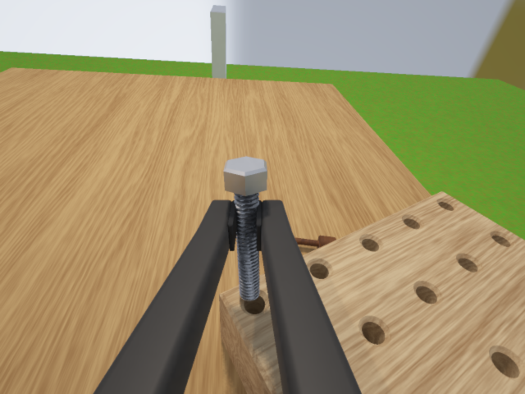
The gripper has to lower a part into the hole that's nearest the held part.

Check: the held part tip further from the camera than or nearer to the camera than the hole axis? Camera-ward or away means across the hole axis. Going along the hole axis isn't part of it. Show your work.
Tip at (249, 293), hole at (254, 301)
Gap along the axis ≈ 1.0 mm
Pushed straight in, it lands at (249, 294)
Its miss has a component of 6.3 px further from the camera
Scale that way ≈ 1.9 px/mm
Offset = 6.3 / 1.9 = 3.3 mm
=> further
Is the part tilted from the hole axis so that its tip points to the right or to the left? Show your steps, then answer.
Tip at (249, 293)
50 mm back along its center line: (246, 203)
If it were straight, that would be at (255, 217)
The difference has a component of 10.9 px to the left
At about 2.61 px/mm, that's 10.9 / 2.61 = 4.2 mm
Its rear end leans asin(4.2 / 50) = 5° that way, so its tip points to the right
=> right
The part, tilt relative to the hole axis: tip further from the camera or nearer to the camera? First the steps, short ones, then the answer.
If it were straight, the part would be seen about 32° from end-on
It's seen about 43° from end-on
Its rear end leans 43 - 32 = 11° further from the camera, so its tip points nearer to the camera
=> nearer
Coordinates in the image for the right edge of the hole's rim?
(265, 302)
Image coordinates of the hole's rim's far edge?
(255, 292)
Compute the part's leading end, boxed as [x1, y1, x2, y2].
[239, 286, 259, 301]
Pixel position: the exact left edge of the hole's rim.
(243, 300)
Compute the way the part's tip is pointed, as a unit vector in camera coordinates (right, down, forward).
[0.00, 0.88, 0.47]
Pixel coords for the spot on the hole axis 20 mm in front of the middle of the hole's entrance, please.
(257, 276)
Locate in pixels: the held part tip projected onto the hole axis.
(254, 300)
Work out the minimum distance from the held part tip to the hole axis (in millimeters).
4.3 mm
